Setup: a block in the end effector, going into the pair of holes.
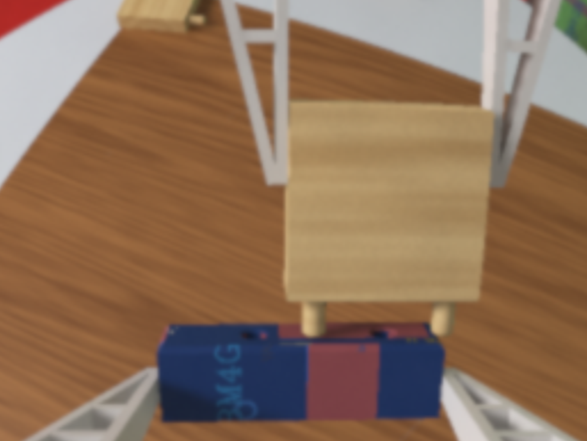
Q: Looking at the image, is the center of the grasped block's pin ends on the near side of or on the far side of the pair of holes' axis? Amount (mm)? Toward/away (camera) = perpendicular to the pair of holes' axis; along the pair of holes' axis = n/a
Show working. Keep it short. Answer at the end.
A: Leading end at (378, 333), pair of holes at (319, 333)
Gap along the axis ≈ 0.3 mm
Pushed straight in, it lands at (378, 335)
Its miss has a component of 0.1 px to the near side
Scale that way ≈ 1.81 px/mm
Offset = 0.1 / 1.81 = 0.1 mm
So: 0.1 mm to the near side
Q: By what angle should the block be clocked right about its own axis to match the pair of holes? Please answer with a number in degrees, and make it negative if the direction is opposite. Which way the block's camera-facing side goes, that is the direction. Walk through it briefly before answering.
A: Across its leading end, its midline runs from (303, 334) to (452, 333)
Matched to the pair of holes, that would run from (302, 333) to (452, 334)
So it's rolled about 1° right
So: -1
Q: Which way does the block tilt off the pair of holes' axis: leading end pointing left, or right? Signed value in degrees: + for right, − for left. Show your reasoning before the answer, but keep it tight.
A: Leading end at (378, 333)
30 mm back along its center line: (386, 185)
If it were straight, that would be at (384, 184)
The difference has a component of 1.7 px right
At about 5.34 px/mm, that's 1.7 / 5.34 = 0.3 mm
Its back end leans asin(0.3 / 30) = 1° that way, so its leading end points left
So: -1
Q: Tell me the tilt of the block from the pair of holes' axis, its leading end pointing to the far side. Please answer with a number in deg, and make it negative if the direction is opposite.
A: 0
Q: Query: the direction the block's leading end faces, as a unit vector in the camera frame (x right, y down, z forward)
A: [-0.02, 0.91, 0.42]
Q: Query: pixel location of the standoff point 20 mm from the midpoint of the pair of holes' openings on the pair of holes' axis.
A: (320, 235)
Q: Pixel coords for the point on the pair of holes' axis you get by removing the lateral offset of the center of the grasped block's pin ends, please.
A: (319, 331)
